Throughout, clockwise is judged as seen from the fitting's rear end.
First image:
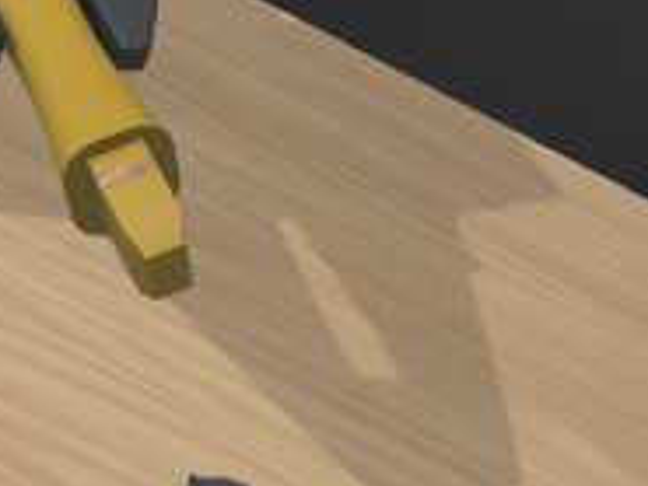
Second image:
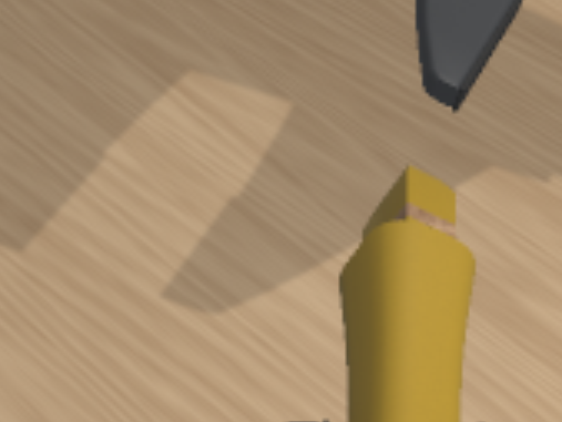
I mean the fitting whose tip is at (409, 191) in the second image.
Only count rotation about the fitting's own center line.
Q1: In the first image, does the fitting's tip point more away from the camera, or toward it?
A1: Toward

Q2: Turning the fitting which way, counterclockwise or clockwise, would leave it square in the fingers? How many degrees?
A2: Counterclockwise, 29 degrees

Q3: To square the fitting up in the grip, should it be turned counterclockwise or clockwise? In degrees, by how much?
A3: Counterclockwise, 29 degrees
